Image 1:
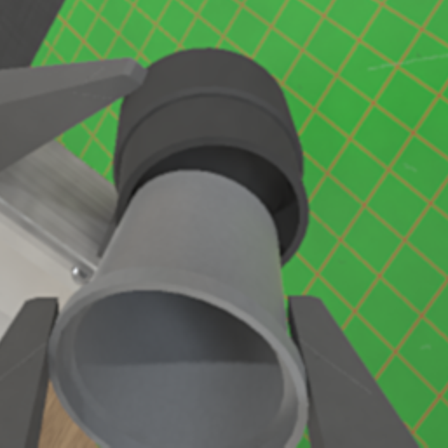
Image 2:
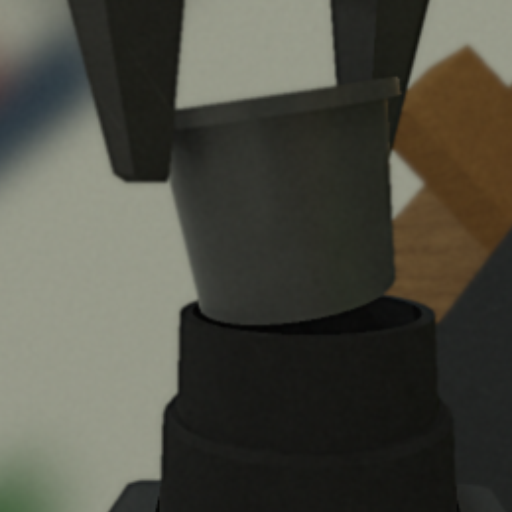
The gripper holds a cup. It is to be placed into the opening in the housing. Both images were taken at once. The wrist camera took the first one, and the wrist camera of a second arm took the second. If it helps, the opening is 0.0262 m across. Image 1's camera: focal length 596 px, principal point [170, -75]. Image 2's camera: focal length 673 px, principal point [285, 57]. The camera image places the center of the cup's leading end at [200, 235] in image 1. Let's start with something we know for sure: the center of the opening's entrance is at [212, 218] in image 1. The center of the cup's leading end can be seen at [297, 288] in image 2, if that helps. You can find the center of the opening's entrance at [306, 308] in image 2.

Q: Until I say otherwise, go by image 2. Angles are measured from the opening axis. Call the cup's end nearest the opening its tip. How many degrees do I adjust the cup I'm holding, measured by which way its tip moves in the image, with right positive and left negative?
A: -8°
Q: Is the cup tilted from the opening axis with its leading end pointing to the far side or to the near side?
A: Far side
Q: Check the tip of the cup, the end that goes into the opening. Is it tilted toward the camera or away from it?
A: Away from it
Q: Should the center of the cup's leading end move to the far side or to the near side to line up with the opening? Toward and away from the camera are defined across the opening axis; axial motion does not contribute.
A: Far side
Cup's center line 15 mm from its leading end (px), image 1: [182, 329]
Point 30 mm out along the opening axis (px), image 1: [233, 443]
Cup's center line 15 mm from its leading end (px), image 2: [278, 156]
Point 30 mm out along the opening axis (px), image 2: [305, 53]
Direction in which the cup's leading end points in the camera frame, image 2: [0.14, 0.99, -0.05]
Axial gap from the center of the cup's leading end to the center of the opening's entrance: 3 mm
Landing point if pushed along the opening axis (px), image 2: [297, 311]
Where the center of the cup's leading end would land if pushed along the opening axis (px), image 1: [199, 221]
